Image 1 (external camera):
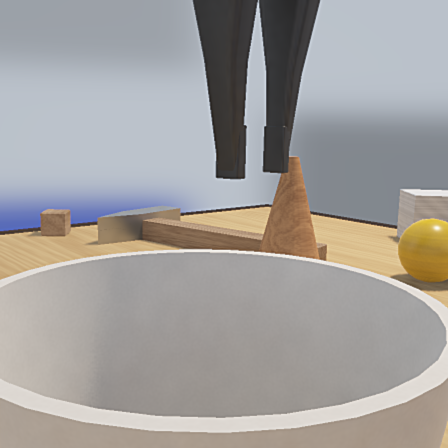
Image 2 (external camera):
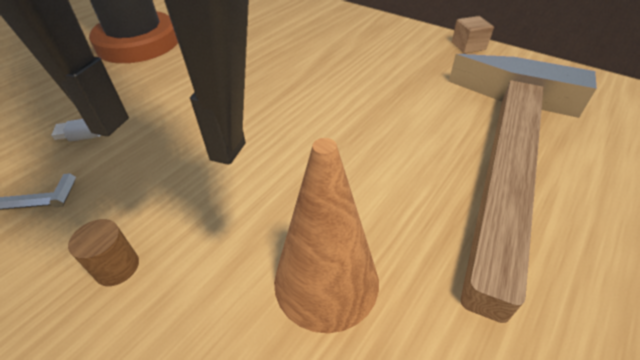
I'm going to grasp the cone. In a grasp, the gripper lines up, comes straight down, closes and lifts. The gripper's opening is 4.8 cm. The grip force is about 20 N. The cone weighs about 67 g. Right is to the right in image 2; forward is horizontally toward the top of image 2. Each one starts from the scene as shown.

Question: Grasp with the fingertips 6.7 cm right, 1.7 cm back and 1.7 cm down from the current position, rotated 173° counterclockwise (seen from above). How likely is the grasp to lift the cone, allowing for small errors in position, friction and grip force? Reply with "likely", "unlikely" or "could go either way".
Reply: likely

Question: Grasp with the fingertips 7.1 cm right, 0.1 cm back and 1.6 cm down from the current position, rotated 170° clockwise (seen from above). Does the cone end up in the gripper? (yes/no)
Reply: no

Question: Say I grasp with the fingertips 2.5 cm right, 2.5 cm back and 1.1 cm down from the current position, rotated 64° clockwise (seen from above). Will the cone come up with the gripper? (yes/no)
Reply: no

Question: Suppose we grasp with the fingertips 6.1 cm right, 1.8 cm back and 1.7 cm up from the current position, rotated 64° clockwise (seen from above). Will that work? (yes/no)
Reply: no

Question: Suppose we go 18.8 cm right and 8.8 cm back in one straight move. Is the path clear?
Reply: No.

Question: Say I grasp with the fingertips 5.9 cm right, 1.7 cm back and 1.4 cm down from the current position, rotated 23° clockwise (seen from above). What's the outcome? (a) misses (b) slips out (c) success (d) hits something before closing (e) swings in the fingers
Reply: c

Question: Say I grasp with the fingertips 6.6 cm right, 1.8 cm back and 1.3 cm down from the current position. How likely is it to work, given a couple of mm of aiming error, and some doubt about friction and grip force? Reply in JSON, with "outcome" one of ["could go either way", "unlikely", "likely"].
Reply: {"outcome": "likely"}

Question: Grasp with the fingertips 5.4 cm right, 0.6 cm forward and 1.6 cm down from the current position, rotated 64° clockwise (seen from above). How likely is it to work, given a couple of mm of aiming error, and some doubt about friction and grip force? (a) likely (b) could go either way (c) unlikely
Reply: c

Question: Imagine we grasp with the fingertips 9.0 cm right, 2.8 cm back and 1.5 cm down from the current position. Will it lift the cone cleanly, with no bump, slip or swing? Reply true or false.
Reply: false

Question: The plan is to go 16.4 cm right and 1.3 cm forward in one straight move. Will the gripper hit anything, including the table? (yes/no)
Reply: yes
